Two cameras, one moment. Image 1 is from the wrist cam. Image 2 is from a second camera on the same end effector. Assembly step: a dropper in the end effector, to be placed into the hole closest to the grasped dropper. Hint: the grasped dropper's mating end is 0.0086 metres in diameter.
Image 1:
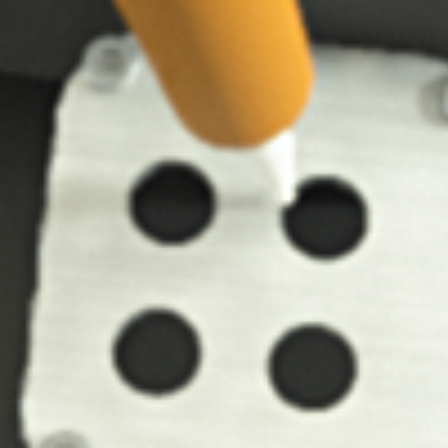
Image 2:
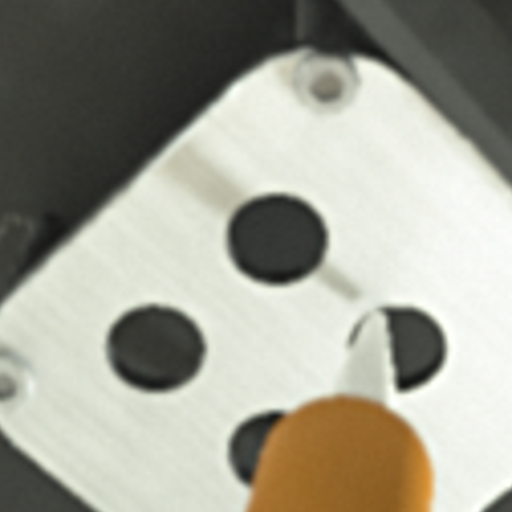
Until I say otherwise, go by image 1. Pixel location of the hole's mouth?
(325, 217)
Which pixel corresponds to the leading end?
(284, 196)
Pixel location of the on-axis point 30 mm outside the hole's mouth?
(358, 124)
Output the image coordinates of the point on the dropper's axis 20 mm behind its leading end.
(259, 130)
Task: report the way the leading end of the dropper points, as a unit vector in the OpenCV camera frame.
[0.19, 0.21, 0.96]
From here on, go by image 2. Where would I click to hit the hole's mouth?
(397, 349)
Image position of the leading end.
(376, 319)
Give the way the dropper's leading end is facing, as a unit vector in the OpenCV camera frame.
[0.14, -0.18, 0.97]
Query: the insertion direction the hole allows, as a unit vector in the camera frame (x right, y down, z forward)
[0.00, -0.33, 0.94]
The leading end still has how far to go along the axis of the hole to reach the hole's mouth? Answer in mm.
1.7 mm
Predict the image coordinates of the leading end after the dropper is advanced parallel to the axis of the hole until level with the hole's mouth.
(375, 310)
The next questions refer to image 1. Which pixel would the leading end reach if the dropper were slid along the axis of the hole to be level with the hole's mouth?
(283, 200)
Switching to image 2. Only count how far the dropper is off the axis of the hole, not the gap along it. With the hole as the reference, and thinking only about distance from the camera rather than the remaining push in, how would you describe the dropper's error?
Closer to the camera than the target
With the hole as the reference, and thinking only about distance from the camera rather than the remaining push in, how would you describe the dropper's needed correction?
Further from the camera
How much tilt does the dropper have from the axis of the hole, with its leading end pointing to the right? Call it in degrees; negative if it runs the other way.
+7
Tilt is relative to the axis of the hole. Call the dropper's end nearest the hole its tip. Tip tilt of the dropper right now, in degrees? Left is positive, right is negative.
-7°
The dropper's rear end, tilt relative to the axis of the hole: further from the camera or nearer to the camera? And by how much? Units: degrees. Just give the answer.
10° nearer
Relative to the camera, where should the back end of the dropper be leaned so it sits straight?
Away from the camera
